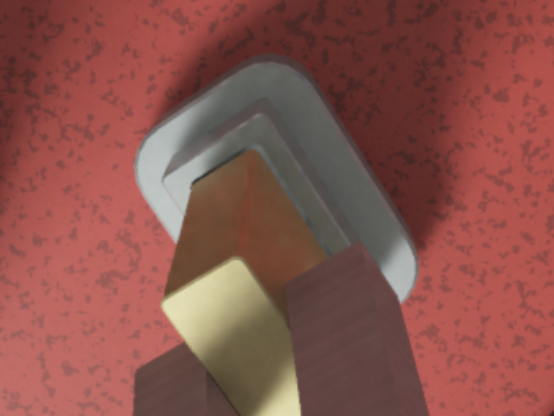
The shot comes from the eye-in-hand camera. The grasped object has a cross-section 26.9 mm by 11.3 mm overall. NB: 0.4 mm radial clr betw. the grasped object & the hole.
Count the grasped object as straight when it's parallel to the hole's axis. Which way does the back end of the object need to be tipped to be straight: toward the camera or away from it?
The back end needs to be tipped toward the camera.
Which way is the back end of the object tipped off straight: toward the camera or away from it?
The back end is tipped away from the camera.
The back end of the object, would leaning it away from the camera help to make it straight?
No
